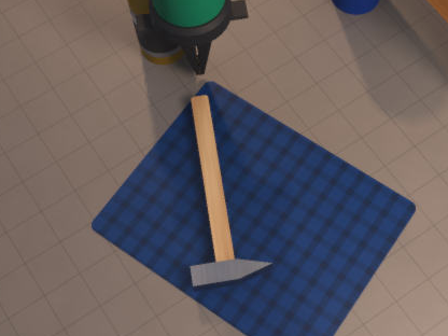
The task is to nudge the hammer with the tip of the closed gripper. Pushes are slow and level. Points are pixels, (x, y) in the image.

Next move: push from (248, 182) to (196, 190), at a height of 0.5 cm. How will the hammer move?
It slides, and turns counterclockwise by about 20° (seen from above).
